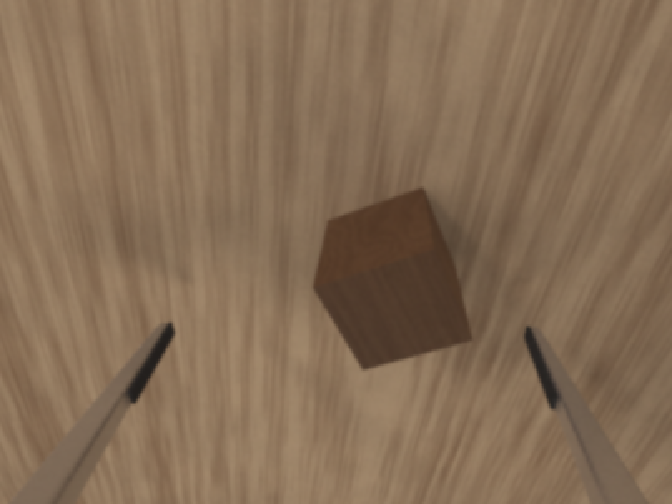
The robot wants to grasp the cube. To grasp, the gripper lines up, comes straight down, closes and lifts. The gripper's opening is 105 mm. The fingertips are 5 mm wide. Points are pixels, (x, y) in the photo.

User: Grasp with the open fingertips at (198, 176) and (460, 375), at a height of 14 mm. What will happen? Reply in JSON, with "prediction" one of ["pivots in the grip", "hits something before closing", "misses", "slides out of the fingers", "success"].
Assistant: {"prediction": "slides out of the fingers"}
